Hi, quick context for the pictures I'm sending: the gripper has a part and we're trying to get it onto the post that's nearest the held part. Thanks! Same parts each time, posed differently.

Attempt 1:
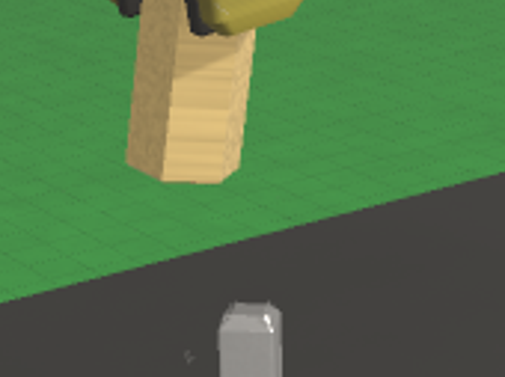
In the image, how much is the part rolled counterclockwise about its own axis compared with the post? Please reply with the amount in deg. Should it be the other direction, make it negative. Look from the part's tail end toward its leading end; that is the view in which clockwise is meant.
+19
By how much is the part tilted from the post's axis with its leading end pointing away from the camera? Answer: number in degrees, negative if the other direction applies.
0
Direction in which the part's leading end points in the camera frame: [-0.09, 0.90, 0.43]

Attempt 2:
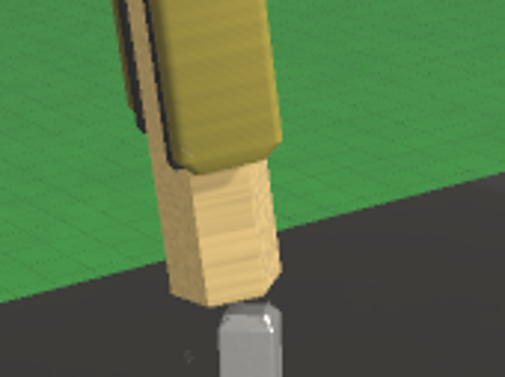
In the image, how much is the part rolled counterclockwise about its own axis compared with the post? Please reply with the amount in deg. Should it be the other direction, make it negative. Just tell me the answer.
+20
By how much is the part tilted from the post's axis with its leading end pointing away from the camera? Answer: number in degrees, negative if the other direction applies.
+3
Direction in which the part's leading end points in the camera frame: [0.16, 0.88, 0.45]

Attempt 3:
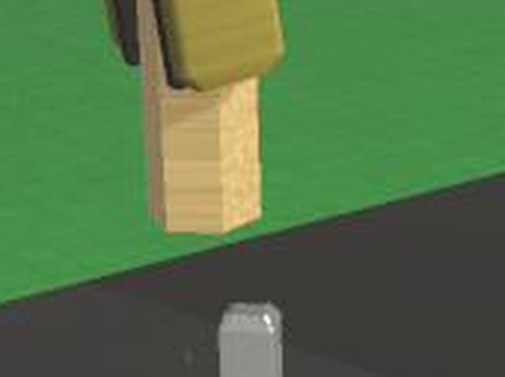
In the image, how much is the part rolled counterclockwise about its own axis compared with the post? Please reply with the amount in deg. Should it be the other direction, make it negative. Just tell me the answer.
-1
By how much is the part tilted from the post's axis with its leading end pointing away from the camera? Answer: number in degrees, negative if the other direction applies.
0
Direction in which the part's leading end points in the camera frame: [0.07, 0.90, 0.42]

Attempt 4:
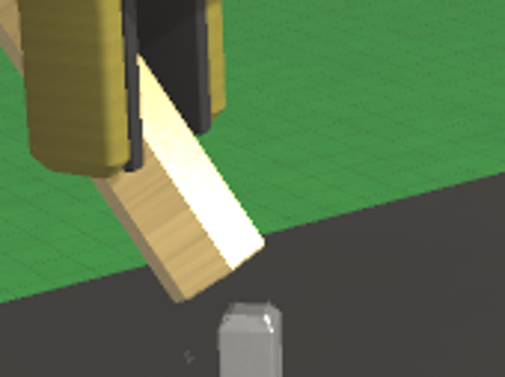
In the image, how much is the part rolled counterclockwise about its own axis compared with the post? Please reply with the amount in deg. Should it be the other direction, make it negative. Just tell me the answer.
0
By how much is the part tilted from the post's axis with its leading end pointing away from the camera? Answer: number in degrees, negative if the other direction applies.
-16
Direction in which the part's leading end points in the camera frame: [0.56, 0.82, 0.09]

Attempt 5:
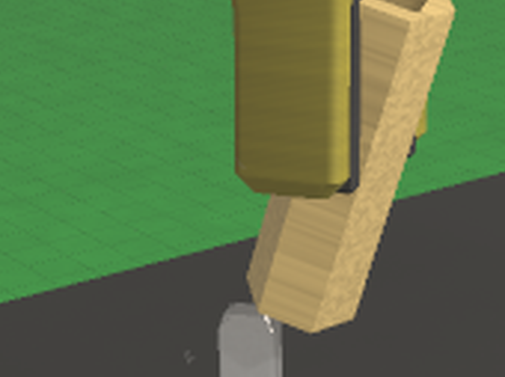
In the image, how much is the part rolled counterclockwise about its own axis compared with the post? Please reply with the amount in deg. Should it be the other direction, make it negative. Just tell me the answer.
-9
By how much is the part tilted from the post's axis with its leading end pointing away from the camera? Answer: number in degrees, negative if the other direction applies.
+14
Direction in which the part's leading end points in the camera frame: [-0.19, 0.76, 0.63]

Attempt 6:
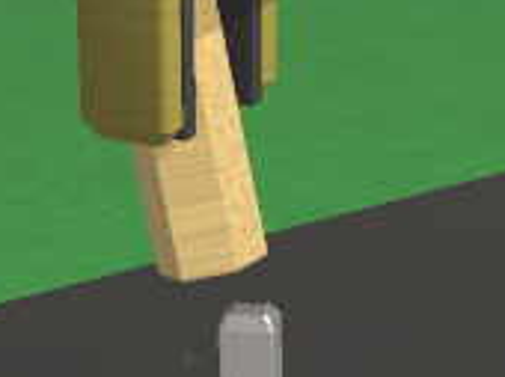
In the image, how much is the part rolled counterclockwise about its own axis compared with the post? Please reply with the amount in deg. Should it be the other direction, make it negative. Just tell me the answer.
+5
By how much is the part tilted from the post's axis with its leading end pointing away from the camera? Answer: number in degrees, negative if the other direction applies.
-7
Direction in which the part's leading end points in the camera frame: [0.22, 0.93, 0.29]

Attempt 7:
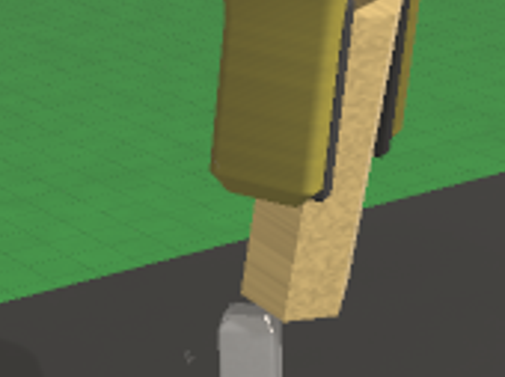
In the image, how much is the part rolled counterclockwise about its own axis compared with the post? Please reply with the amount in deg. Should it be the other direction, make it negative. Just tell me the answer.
-33
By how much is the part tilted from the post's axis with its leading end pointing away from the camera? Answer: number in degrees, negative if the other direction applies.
+18
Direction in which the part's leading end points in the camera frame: [-0.07, 0.73, 0.68]

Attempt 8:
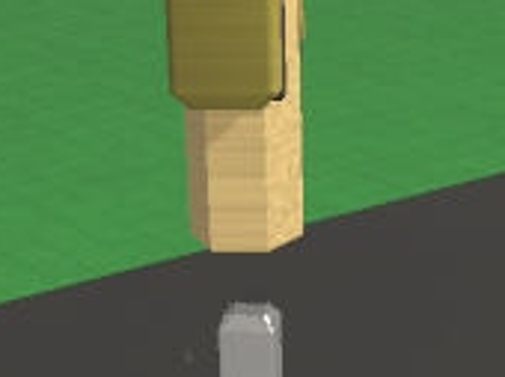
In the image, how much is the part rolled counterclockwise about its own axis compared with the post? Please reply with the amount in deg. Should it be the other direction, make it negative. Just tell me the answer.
0
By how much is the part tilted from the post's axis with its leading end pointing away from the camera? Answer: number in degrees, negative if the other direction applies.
0
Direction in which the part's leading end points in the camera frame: [0.07, 0.90, 0.42]
